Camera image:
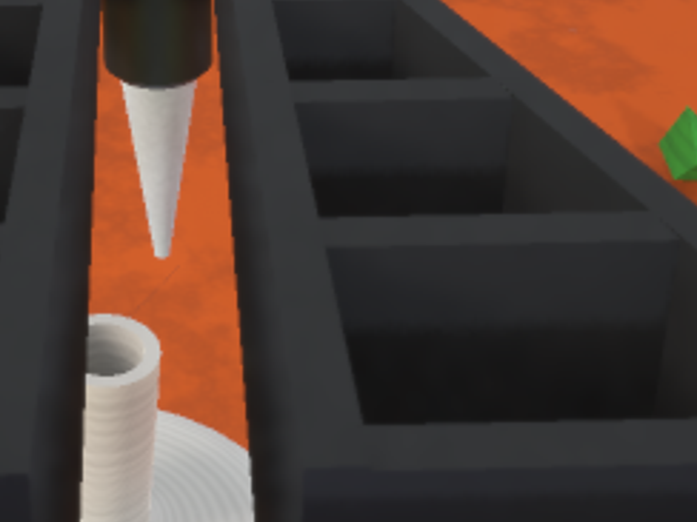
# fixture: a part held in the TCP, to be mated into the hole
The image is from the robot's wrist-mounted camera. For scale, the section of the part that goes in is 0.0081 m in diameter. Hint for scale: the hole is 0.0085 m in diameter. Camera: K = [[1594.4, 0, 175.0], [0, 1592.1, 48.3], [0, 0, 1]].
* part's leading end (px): [162, 253]
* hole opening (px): [104, 349]
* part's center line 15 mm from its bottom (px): [159, 134]
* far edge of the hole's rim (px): [106, 323]
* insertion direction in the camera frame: [-0.06, 0.87, 0.48]
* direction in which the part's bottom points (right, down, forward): [0.01, 0.89, 0.45]
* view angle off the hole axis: 50°
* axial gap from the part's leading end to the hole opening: 6 mm
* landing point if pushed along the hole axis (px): [159, 299]
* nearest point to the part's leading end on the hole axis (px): [106, 302]
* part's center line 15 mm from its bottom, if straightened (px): [169, 137]
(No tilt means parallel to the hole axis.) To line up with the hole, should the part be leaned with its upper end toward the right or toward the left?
Its upper end should be leaned toward the right.
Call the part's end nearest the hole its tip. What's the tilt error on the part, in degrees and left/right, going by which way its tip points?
4° right
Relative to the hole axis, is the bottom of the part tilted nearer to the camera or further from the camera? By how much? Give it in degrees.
2° nearer
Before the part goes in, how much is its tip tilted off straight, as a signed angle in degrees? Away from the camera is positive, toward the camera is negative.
-2°
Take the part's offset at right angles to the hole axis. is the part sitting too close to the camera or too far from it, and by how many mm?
too far from the camera, 9 mm
